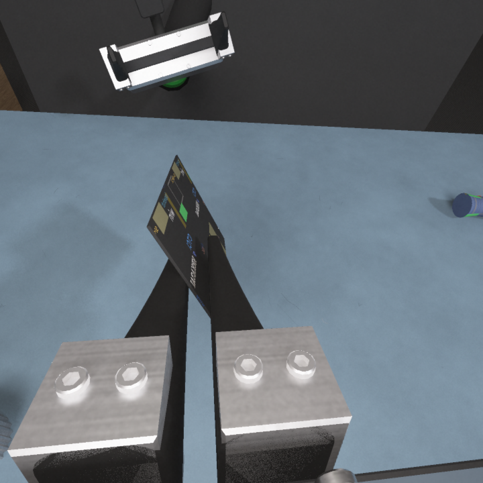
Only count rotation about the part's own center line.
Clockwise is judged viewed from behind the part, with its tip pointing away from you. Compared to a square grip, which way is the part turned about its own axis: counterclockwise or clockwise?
Counterclockwise

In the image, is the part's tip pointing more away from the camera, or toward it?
Away
